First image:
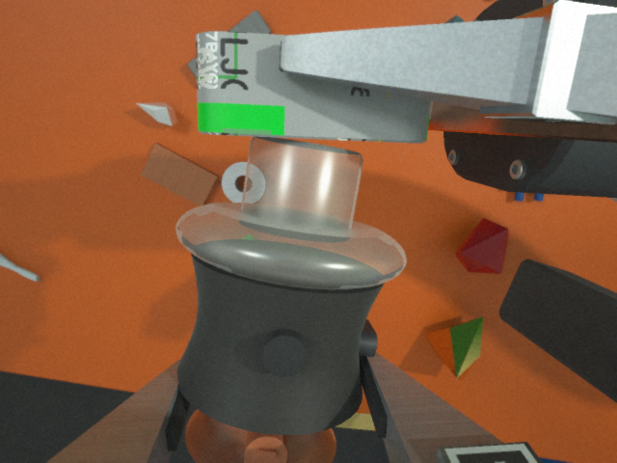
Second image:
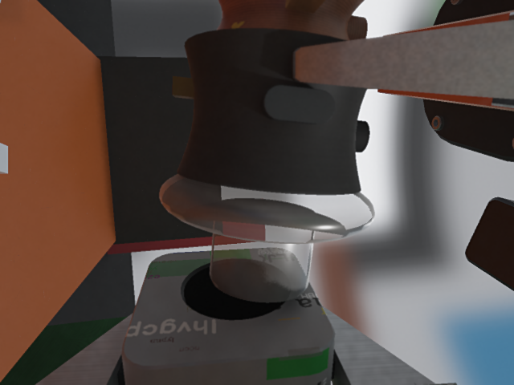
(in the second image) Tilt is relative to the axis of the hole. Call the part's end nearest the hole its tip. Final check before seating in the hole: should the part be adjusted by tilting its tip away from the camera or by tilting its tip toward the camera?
It should be adjusted by tilting its tip 8° away from the camera.
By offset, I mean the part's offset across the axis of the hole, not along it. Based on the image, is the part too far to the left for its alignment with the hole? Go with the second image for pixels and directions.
No
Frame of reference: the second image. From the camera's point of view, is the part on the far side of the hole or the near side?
The near side
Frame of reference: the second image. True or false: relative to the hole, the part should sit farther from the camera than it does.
True
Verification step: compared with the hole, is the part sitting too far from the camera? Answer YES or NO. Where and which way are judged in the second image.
NO
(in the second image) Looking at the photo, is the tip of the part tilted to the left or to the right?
To the left.
